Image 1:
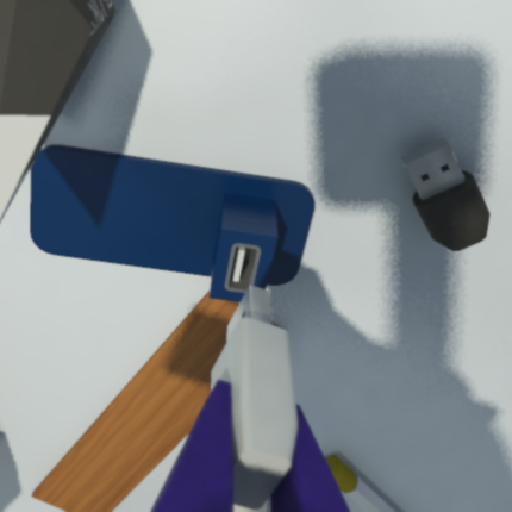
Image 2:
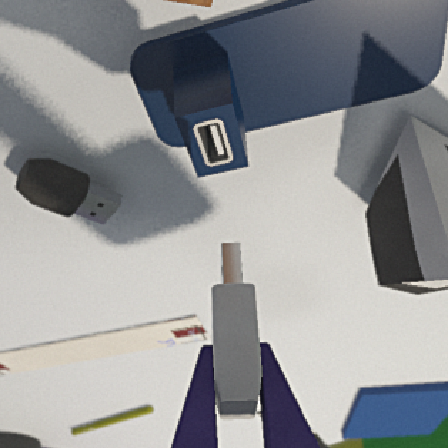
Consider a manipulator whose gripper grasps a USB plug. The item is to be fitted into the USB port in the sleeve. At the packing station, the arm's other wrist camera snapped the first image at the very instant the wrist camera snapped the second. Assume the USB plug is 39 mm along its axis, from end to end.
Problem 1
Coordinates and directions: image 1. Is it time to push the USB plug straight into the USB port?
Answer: Not yet. Twist the USB plug 14° counterclockwise, as seen from its rear end. Move the USB plug 1.4 mm left and 9.8 mm to the far side. Then slide it straight in.
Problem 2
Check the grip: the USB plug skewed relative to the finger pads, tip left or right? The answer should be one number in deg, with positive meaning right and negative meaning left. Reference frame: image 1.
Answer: -1
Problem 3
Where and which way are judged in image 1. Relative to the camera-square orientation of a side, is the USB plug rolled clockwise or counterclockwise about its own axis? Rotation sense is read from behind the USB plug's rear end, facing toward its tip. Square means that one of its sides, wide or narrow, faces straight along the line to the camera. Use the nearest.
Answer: clockwise
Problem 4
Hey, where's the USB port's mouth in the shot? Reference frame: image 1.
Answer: (242, 268)
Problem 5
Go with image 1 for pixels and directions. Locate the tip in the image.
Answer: (248, 309)
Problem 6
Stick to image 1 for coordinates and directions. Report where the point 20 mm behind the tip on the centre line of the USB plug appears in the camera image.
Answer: (250, 384)
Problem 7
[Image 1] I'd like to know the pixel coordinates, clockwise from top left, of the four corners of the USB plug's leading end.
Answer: (249, 283), (270, 290), (246, 333), (226, 327)
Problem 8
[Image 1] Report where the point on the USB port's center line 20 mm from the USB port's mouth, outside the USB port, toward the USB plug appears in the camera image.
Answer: (241, 323)
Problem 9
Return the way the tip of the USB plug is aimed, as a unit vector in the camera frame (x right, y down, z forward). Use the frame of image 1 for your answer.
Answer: [-0.02, -0.46, 0.89]
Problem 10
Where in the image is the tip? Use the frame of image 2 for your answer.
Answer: (229, 256)
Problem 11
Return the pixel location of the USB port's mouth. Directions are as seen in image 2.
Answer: (213, 143)
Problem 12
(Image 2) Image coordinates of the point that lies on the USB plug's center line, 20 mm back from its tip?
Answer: (233, 330)
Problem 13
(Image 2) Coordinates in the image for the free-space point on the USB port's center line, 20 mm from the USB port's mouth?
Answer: (218, 208)
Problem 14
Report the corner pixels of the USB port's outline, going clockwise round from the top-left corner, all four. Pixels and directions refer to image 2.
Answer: (196, 127), (218, 121), (229, 159), (209, 163)
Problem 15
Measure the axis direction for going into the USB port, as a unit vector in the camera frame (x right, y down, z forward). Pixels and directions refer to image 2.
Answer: [-0.03, -0.90, 0.44]
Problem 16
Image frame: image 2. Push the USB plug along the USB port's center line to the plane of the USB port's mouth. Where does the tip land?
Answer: (223, 170)
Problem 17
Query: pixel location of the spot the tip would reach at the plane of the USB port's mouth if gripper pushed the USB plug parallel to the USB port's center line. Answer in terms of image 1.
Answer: (248, 235)
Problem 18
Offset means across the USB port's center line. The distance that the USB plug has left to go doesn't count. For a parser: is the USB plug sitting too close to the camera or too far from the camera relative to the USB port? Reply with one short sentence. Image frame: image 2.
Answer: It is too far from the camera.
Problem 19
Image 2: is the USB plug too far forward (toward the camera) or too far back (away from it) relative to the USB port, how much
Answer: too far back, 9.8 mm
